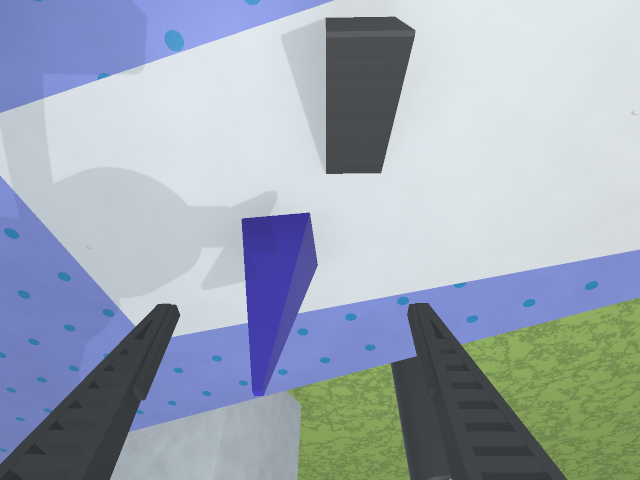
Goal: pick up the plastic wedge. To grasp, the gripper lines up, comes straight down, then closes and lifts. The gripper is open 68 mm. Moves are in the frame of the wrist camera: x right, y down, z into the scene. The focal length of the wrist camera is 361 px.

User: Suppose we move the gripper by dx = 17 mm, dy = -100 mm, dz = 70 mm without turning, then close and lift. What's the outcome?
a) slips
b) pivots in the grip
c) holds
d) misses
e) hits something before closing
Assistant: c
